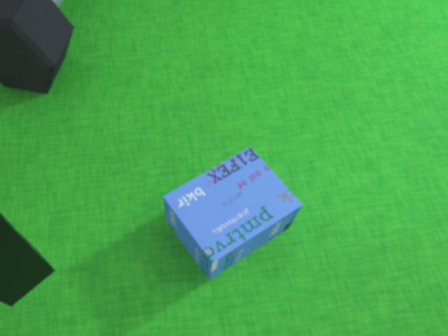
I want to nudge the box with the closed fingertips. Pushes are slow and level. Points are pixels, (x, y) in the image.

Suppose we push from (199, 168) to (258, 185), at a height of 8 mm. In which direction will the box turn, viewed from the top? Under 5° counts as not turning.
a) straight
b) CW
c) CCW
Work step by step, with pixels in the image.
In the image, it goes mostly right.
The center of mass is at (229, 213). Projected to the push's height, it's at (228, 218).
The push's line passes above the center of mass.
Pushing right, above the center of mass, turns it clockwise.
Answer: b
